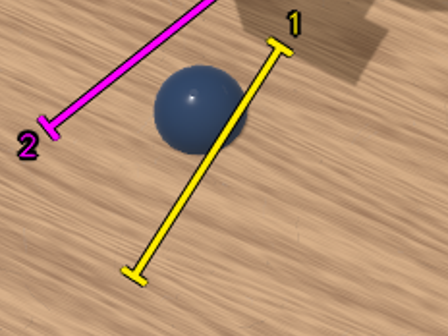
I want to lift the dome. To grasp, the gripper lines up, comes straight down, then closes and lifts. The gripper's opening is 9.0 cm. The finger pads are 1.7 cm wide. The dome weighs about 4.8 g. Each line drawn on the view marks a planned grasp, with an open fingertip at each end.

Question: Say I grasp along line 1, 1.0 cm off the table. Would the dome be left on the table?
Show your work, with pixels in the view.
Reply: Open fingertips: [134, 276] and [280, 47]
Way in: clear.
The fingers overlap it by 0.5 cm from their tips.
They meet a corner or a slope.
That's too steep for friction to hold.
Answer: Yes
